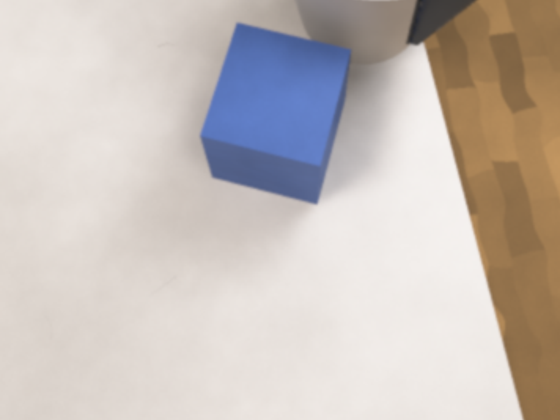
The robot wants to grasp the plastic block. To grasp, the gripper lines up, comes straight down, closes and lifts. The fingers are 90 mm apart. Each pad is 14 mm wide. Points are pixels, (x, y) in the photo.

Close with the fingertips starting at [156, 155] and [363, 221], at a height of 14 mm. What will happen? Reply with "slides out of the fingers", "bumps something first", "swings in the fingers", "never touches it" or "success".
success
